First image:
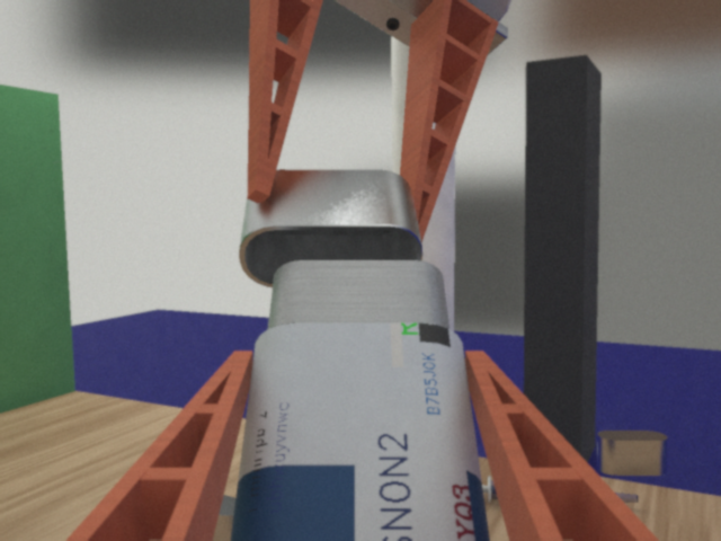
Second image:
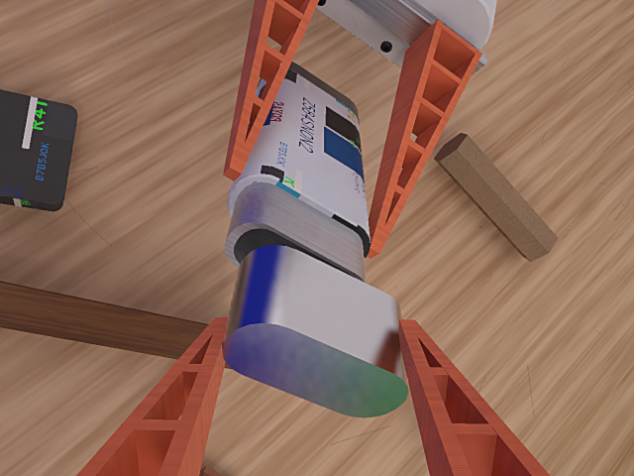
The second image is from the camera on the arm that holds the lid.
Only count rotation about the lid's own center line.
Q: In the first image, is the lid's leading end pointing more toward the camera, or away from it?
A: toward
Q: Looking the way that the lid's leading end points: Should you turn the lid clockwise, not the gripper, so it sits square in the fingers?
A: no
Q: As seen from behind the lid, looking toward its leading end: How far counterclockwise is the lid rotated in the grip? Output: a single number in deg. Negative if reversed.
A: -31
